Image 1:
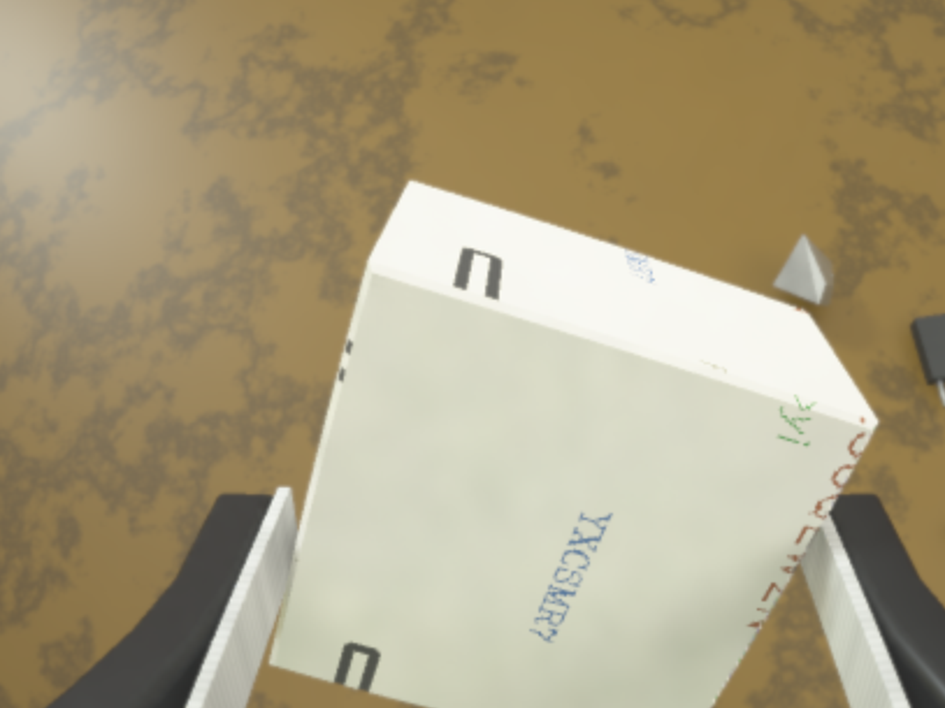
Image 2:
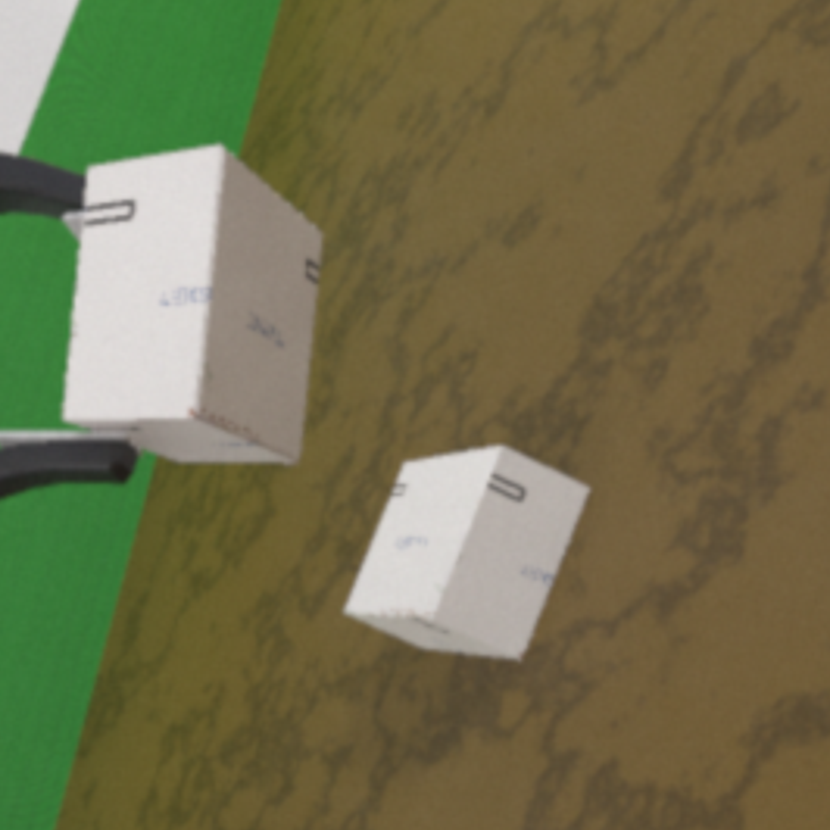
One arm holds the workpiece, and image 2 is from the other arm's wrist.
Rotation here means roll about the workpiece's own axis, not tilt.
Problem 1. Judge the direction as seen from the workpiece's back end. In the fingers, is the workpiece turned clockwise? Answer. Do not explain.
yes
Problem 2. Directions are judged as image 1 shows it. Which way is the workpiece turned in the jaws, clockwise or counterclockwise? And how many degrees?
18.9 degrees clockwise
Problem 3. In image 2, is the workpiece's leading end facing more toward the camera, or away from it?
toward
